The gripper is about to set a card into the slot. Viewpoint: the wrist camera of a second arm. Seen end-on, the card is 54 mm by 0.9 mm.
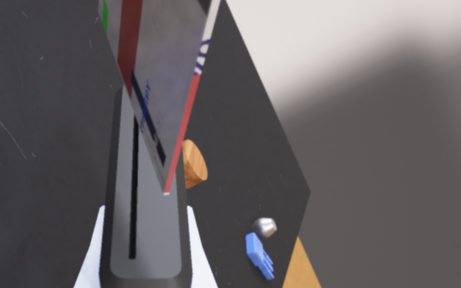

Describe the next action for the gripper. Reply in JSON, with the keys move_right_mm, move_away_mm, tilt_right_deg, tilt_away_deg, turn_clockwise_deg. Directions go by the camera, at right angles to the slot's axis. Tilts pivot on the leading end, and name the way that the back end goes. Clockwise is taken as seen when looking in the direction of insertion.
{"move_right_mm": 1.2, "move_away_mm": -3.7, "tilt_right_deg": -7, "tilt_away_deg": 7, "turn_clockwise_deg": 15}
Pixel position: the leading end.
(127, 89)
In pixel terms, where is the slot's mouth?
(135, 158)
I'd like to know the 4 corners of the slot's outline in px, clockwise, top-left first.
(134, 92), (139, 92), (136, 254), (128, 254)
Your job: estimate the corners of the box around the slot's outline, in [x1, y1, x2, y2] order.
[128, 92, 139, 254]
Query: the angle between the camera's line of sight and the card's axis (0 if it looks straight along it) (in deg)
53
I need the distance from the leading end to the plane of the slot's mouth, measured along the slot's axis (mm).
14.2
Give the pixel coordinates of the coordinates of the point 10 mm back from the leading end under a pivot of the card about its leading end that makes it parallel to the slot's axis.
(126, 37)
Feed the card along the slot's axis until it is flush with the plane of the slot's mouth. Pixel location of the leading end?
(129, 147)
